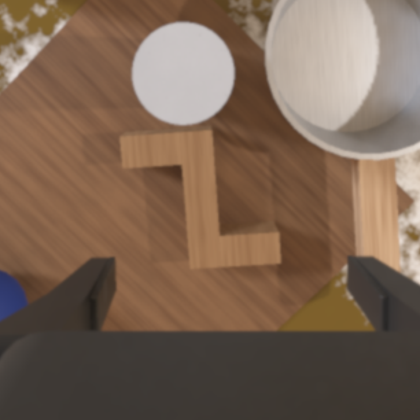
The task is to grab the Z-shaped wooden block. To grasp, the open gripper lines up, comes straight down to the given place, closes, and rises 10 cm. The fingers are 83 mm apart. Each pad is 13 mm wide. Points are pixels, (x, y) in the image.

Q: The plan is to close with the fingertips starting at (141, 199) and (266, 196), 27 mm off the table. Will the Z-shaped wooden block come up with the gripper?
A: No
